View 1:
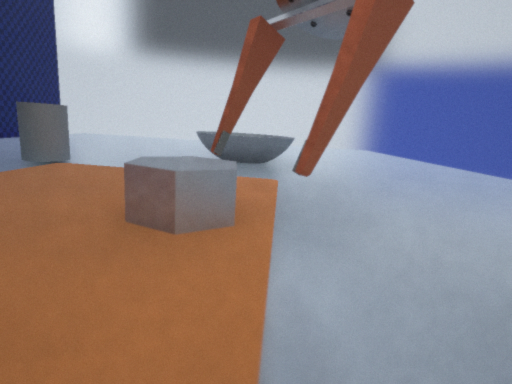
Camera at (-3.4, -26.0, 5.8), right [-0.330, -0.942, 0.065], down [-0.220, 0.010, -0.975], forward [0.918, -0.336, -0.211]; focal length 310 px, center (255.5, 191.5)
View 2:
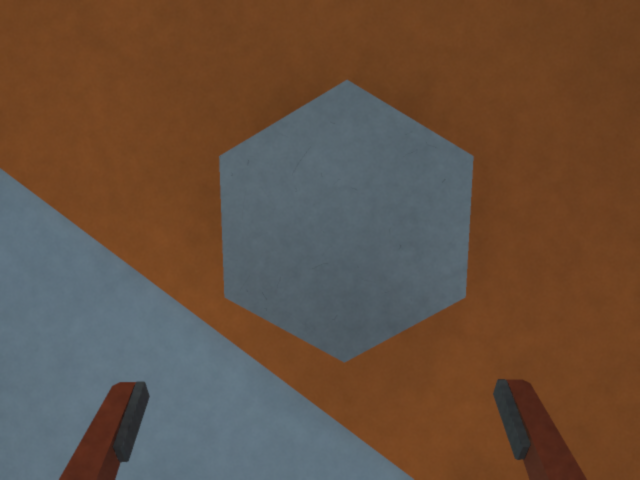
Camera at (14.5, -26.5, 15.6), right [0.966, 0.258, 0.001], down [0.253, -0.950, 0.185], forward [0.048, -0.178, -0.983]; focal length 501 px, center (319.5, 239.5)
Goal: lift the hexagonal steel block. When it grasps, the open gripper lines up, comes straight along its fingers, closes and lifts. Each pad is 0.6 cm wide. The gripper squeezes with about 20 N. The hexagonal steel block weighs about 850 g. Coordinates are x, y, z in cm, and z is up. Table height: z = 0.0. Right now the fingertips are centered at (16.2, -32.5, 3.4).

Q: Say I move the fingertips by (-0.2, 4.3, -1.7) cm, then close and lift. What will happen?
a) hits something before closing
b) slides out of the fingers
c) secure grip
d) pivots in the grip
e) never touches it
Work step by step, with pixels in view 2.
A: Open fingertips: (191, 219) and (516, 217)
Their height above the table: 1.7 cm
Way in: clear.
The fingers overlap it by 2.0 cm from their tips.
Width at the pads: 6.1 cm
Once gripped, the pads press on it head-on.
Weight: about 850 g
Center of mass: (342, 218)
The pads can hold that.
Answer: c
